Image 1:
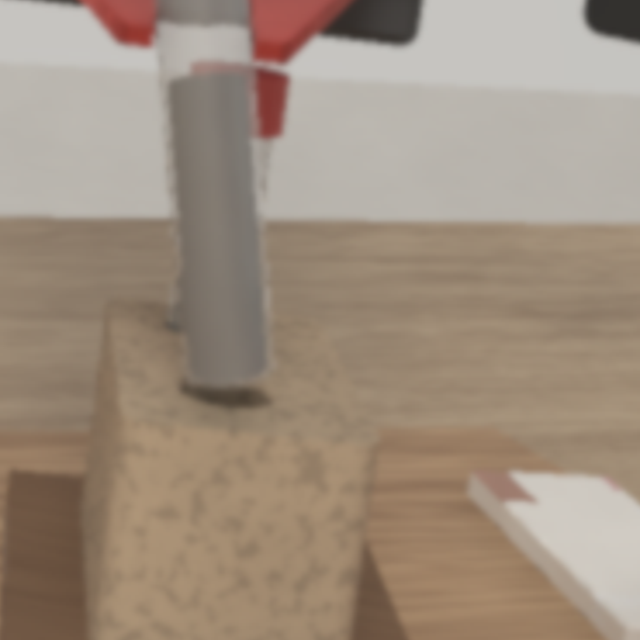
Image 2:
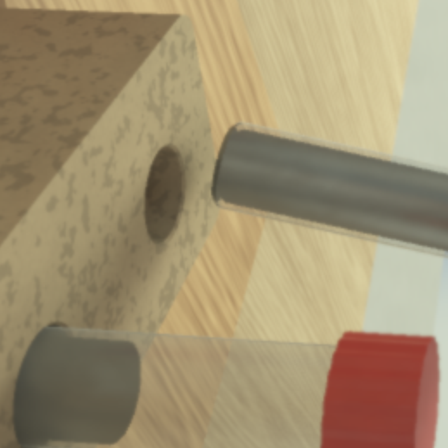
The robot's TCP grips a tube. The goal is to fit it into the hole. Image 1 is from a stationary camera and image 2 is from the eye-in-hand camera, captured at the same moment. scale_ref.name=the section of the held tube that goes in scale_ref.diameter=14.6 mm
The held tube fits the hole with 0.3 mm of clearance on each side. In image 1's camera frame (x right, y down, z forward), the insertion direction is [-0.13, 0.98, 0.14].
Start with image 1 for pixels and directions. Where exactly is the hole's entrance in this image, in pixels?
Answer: (226, 392)

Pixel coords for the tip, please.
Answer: (229, 377)

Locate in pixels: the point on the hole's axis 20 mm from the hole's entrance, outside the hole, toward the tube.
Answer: (241, 274)

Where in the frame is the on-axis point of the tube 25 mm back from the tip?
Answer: (217, 223)

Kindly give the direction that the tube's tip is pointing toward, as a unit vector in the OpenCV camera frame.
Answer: [0.08, 0.99, 0.15]

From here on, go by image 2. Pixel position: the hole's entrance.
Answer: (165, 194)

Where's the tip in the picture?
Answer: (224, 163)

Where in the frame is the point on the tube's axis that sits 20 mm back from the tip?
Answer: (343, 189)

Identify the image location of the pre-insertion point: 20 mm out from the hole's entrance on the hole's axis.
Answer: (290, 201)

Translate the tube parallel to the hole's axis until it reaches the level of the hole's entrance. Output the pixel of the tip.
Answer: (190, 161)

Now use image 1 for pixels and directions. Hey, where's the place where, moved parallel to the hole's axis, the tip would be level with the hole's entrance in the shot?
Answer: (224, 412)

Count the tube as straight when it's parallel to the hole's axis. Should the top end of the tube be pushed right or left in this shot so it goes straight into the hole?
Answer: Right.

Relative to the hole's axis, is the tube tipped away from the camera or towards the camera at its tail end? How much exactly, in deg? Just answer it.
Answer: 1 deg towards

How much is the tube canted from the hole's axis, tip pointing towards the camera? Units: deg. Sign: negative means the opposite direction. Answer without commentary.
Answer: -1

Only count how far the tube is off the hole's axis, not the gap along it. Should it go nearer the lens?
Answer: No

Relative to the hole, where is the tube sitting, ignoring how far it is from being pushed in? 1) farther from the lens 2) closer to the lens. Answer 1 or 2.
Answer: 2
